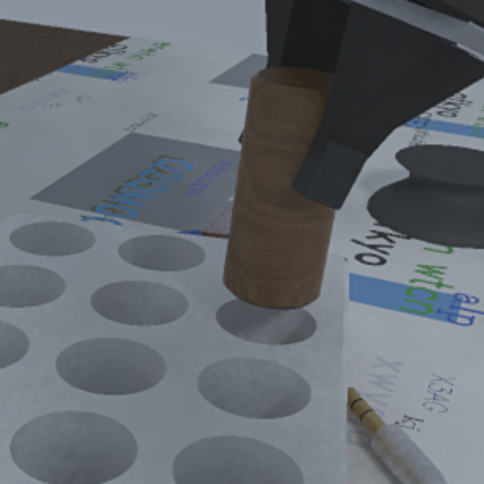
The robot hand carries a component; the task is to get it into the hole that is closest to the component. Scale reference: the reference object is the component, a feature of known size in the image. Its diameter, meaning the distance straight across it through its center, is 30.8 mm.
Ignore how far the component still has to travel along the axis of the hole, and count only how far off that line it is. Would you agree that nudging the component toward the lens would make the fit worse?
No

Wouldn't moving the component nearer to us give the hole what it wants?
Yes

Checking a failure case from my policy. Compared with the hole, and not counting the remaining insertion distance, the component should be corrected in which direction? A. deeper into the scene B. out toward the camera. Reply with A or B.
B

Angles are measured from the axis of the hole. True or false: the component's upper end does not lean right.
false
